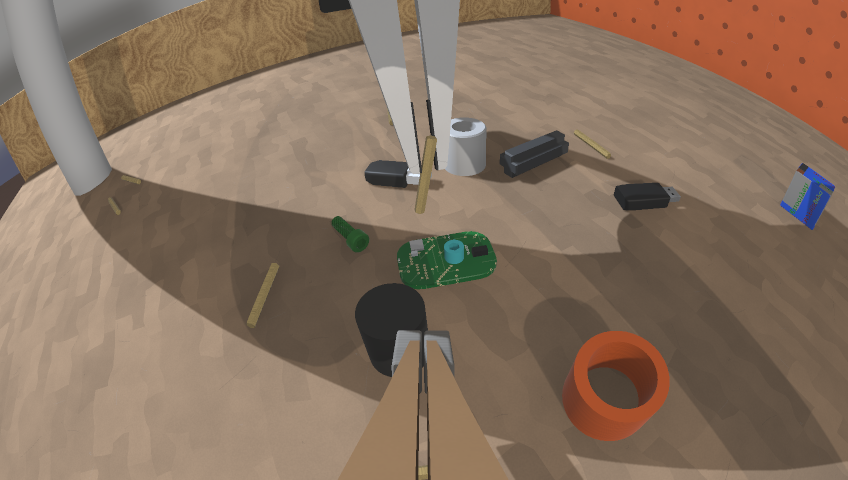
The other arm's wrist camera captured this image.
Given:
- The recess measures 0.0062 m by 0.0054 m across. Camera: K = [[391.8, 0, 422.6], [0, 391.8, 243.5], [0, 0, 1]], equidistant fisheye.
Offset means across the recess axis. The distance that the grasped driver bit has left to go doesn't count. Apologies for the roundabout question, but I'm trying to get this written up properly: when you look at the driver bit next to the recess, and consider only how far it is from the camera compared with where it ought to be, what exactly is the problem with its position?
It's too far from the camera
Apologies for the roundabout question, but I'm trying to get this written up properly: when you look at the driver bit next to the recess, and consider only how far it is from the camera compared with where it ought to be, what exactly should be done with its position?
Move it closer to the camera
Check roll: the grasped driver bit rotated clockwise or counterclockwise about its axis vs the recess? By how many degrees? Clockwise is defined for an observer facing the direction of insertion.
Hard to tell from this view: somewhere between 22° clockwise and 10° counterclockwise. I'd look again from closer, or from another side.
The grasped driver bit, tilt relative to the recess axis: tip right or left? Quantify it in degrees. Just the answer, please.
13° left
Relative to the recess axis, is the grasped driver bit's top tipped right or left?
right
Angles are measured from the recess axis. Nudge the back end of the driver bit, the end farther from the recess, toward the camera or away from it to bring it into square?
Toward the camera
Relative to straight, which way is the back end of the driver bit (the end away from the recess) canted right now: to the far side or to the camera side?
Far side
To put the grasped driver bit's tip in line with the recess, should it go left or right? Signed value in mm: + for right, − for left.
16.9
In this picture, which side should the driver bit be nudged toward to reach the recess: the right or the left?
It should be nudged toward the right.
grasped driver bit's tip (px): [419, 211]
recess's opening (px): [454, 246]
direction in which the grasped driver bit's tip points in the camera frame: [-0.14, 0.77, 0.62]
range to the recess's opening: 20.5 cm
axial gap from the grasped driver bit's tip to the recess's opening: 12.4 mm
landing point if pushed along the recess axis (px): [421, 229]
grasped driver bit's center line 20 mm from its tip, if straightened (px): [415, 180]
